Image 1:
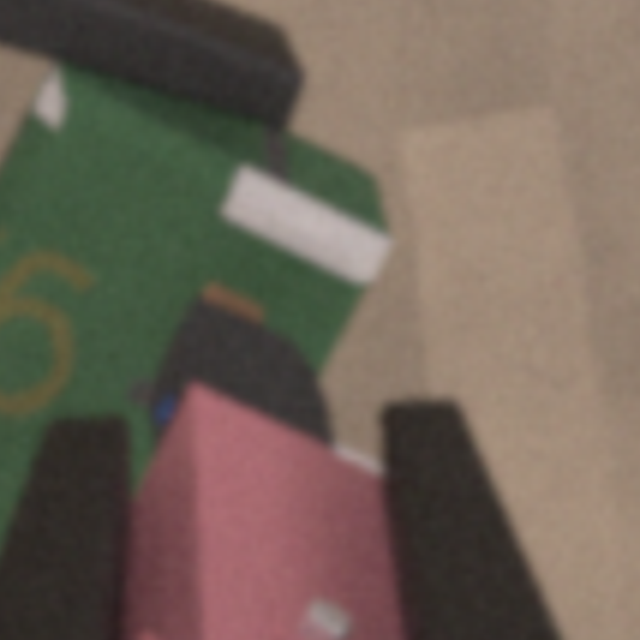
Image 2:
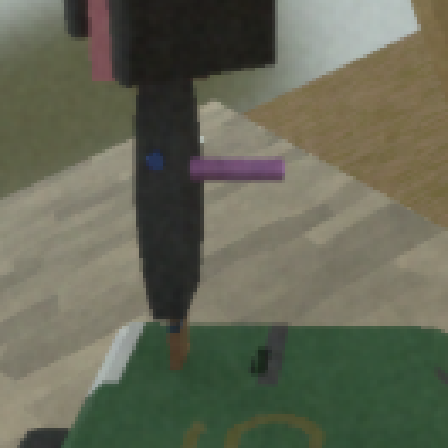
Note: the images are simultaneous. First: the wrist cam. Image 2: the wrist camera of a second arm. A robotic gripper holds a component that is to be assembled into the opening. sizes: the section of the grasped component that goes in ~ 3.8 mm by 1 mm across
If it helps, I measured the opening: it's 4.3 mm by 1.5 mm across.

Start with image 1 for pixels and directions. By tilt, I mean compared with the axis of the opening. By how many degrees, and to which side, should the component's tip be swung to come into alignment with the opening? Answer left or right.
1.9 degrees, right
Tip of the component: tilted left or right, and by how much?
Left by 1.9°
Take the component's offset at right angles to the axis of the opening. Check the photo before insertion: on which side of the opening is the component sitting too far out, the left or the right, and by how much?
The right, 3 mm
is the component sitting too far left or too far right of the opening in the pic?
too far right
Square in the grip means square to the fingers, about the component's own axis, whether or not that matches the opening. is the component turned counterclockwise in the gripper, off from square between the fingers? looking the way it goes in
no
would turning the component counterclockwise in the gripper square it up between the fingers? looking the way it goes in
yes
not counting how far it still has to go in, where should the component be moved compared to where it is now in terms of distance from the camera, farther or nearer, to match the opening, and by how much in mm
farther, 7 mm
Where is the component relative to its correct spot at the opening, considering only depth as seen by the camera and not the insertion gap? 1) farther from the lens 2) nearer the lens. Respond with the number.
2
